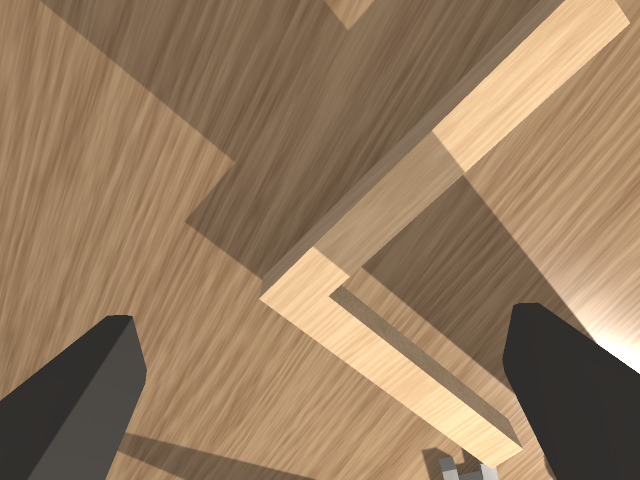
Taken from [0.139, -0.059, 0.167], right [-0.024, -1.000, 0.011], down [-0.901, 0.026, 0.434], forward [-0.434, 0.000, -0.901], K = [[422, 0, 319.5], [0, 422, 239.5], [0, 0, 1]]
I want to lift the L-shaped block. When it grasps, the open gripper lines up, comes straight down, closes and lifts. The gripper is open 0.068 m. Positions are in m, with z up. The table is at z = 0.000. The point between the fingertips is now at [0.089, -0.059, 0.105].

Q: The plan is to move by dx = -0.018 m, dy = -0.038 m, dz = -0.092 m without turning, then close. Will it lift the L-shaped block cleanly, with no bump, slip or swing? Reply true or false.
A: false
